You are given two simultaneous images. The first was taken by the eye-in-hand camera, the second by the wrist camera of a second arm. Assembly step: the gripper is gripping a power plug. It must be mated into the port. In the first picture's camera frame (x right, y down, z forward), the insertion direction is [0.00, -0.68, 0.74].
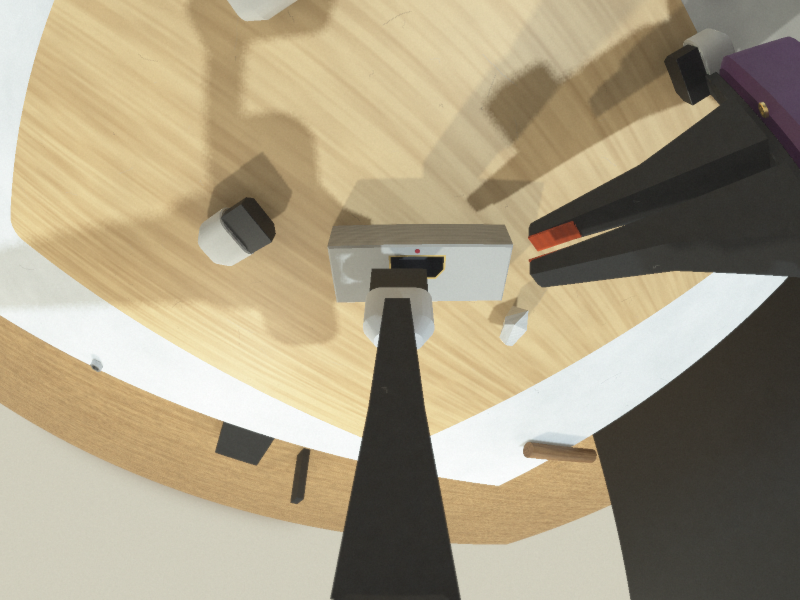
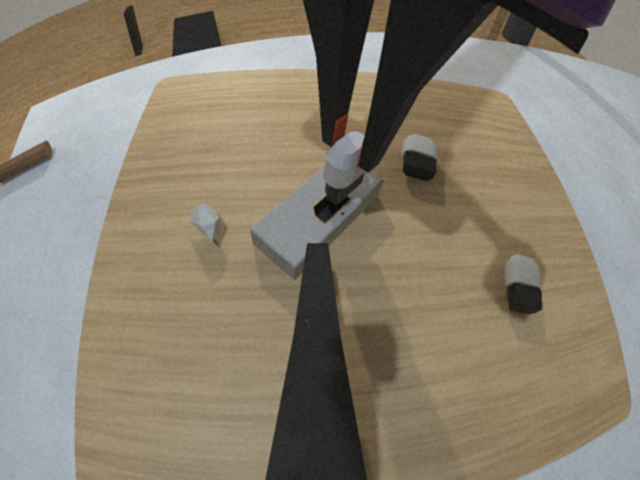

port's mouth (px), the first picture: (417, 267)
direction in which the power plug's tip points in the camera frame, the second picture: [-0.08, 0.48, 0.87]
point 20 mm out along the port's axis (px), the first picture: (419, 300)
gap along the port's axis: 7.6 mm
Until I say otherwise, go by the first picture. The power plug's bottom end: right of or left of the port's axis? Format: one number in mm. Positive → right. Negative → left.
-7.5
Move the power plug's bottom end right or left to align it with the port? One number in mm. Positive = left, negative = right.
-7.5
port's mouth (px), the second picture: (330, 204)
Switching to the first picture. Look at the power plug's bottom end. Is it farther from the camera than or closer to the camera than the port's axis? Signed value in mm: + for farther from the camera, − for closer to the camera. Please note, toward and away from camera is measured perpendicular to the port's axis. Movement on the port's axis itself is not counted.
-0.5
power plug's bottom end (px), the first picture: (398, 278)
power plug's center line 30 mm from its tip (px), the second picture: (350, 146)
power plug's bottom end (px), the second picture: (341, 188)
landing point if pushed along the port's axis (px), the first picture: (398, 266)
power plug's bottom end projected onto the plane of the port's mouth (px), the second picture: (339, 196)
